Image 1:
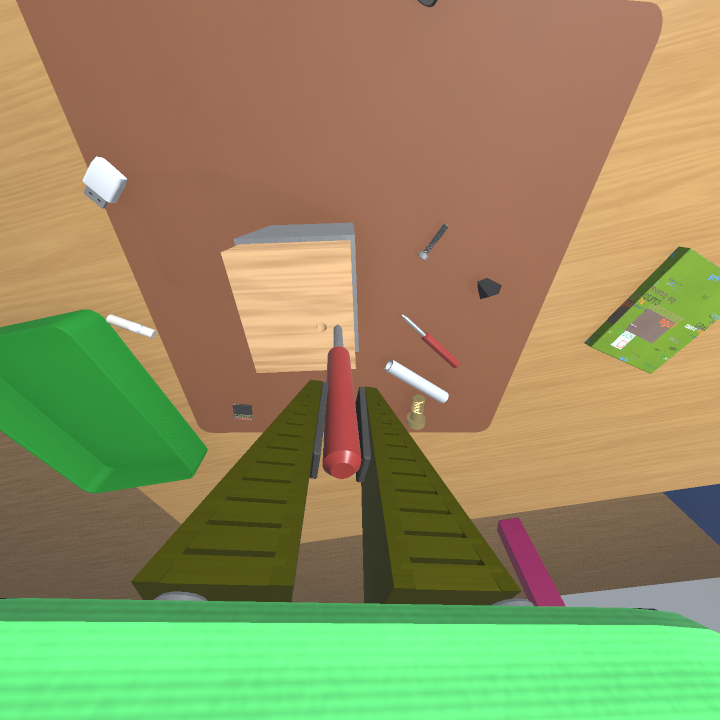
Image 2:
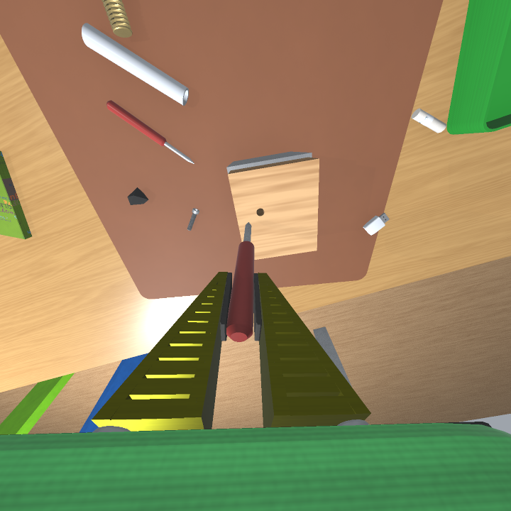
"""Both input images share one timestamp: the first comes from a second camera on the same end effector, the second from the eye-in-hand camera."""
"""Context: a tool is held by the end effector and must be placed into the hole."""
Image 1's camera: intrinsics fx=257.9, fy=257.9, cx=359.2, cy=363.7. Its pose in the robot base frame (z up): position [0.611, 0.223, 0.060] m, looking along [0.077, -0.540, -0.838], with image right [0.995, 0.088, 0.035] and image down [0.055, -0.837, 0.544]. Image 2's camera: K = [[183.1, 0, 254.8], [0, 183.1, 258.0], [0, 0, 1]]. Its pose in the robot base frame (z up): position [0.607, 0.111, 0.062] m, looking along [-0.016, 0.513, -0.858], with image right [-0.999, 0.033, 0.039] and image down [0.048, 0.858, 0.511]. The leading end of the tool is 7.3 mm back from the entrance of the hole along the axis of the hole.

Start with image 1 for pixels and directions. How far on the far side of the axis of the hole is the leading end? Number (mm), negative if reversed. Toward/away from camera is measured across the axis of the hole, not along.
-6.6

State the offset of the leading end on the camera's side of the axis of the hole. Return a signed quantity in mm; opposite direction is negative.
6.6

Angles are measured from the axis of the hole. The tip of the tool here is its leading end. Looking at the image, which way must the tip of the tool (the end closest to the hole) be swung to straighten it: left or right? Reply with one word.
right

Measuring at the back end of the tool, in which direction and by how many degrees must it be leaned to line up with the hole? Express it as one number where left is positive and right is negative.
+2°

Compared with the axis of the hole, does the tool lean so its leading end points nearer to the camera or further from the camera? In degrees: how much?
further, 4 deg
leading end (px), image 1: (337, 324)
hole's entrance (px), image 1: (321, 327)
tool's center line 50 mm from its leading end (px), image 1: (339, 369)
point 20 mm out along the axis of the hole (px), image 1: (318, 342)
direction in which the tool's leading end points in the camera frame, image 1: [-0.09, -0.49, 0.87]
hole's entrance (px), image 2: (260, 212)
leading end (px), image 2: (248, 222)
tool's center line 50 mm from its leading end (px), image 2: (245, 258)
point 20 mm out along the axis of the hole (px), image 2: (262, 220)
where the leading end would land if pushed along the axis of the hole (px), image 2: (248, 219)
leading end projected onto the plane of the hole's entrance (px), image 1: (338, 319)

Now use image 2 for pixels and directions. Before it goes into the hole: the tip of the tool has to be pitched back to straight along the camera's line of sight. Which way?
Away from the lens

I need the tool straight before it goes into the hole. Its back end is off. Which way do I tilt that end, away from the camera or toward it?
Toward the camera.
